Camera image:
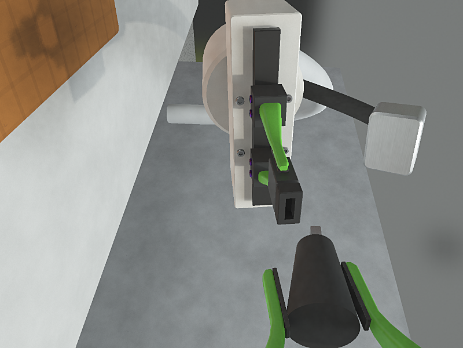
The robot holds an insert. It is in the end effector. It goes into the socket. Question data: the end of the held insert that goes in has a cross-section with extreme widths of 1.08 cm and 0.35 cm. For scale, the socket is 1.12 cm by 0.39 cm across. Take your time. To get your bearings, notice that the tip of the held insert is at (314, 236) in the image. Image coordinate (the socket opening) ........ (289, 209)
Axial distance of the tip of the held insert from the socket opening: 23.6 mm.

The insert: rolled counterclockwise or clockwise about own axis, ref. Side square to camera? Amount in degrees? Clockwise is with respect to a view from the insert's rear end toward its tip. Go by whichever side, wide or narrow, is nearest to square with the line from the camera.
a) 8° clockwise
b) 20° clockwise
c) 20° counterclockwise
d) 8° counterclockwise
a

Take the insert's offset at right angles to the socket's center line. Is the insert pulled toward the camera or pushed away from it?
pulled

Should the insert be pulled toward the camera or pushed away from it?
pushed

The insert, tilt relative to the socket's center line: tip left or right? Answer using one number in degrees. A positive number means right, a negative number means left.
11

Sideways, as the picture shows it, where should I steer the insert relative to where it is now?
Further left

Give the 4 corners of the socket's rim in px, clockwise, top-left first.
(286, 198), (295, 198), (293, 219), (284, 219)

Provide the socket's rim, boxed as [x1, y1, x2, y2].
[284, 198, 295, 219]

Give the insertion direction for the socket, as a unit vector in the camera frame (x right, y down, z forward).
[-0.06, -0.55, 0.83]

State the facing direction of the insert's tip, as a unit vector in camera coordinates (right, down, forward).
[0.13, -0.57, 0.81]

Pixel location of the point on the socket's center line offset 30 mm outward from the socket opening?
(307, 264)

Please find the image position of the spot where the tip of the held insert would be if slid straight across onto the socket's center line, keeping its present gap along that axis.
(302, 250)

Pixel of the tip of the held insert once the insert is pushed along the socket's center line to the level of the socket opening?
(299, 196)

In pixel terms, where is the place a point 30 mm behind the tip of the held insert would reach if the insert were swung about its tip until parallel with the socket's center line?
(341, 311)

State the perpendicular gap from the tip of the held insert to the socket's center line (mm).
7 mm
